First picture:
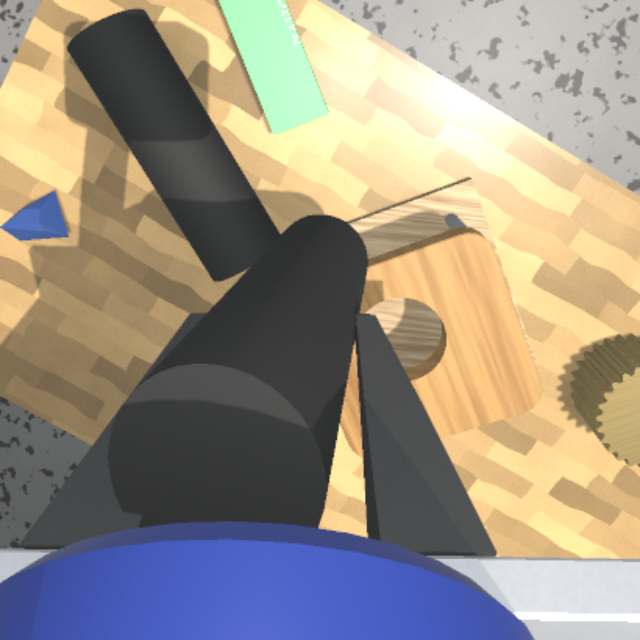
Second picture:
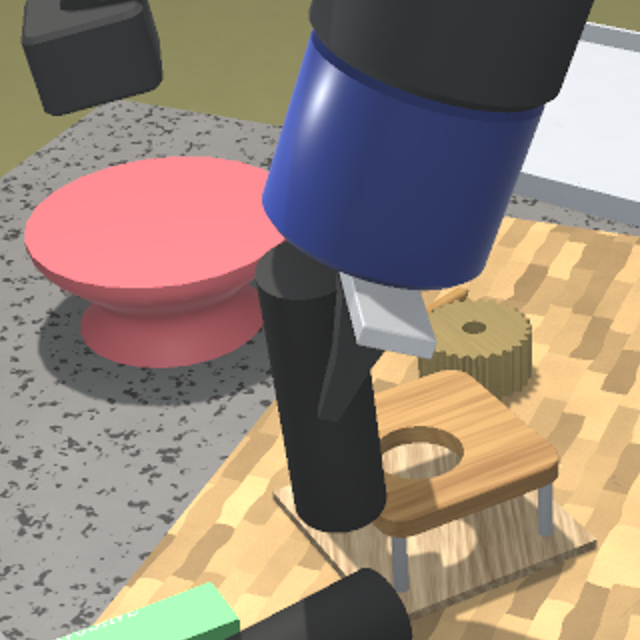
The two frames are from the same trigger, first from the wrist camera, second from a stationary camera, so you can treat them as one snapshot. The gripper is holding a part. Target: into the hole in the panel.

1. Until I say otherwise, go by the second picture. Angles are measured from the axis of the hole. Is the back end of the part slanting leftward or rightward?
It slants leftward.
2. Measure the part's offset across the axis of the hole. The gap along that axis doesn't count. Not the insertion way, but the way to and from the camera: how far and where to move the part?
29 mm farther from the camera
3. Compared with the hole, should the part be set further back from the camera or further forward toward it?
Further back
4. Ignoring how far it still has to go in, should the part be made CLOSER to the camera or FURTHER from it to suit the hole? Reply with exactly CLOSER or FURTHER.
FURTHER
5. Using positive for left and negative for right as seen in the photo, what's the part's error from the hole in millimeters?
+26 mm
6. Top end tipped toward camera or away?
toward
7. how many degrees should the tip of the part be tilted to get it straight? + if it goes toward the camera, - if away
+7.7°
